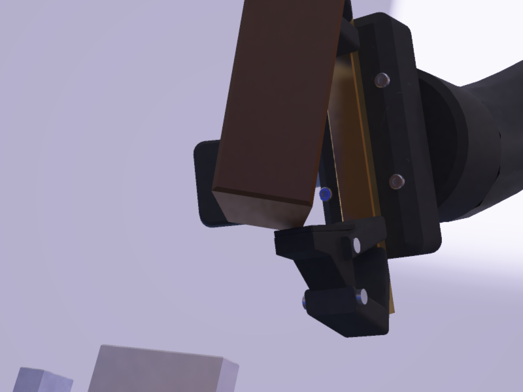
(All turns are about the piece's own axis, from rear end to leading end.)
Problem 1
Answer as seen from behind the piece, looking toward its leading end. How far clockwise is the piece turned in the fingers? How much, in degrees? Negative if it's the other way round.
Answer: -16
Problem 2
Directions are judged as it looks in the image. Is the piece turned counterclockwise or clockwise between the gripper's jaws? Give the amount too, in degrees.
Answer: clockwise, 16°
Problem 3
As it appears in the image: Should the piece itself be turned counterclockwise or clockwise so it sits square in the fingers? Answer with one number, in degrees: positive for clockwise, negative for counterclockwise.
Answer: -16
